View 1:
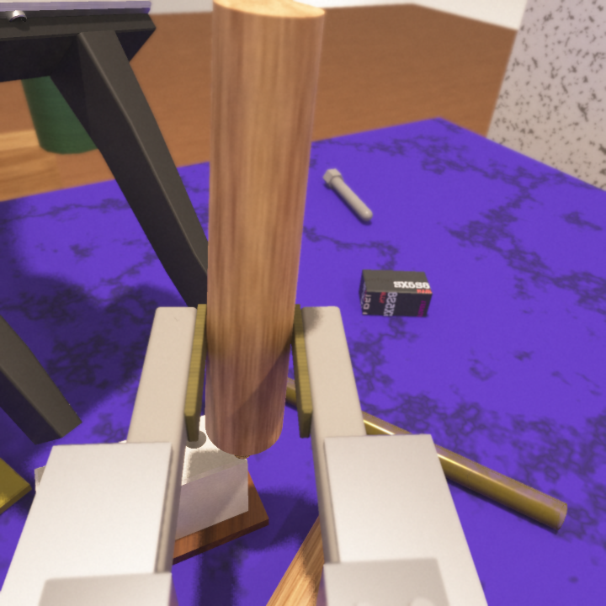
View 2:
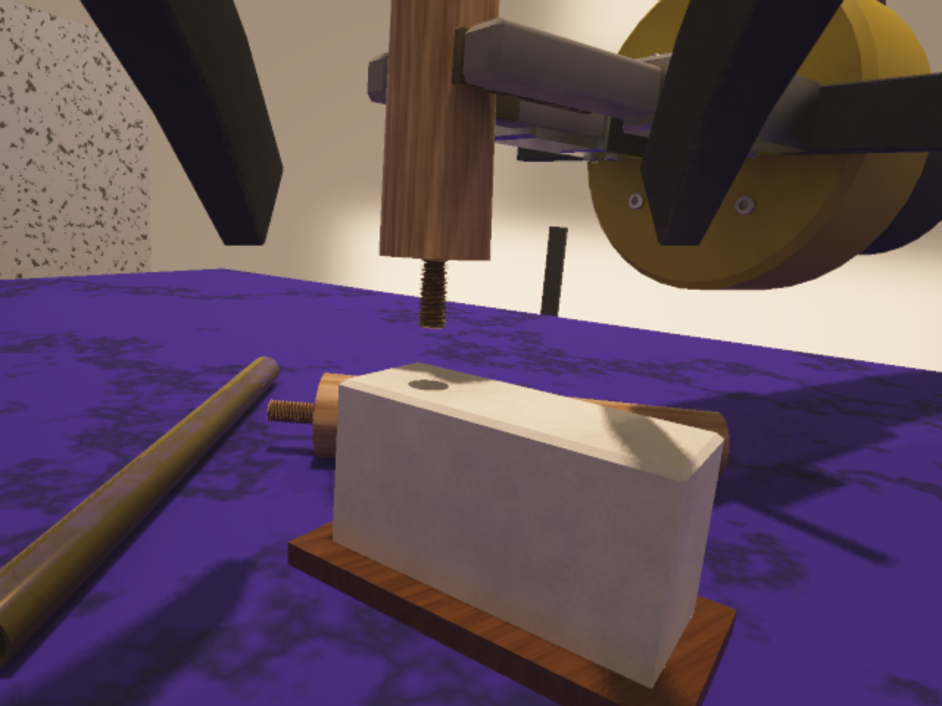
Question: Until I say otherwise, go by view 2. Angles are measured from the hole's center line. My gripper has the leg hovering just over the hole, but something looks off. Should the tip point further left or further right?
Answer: Further left.

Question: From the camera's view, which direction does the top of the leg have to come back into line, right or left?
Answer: Right

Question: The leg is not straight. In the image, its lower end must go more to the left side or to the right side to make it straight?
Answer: left

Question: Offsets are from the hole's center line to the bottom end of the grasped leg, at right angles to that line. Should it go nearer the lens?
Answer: Yes

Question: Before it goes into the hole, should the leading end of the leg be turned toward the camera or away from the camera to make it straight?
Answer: away

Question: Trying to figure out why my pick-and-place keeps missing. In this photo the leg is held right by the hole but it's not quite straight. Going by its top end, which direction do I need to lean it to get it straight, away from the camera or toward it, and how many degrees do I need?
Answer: Toward the camera, 2°

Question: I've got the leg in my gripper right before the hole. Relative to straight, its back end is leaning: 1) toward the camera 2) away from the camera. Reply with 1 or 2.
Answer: 2
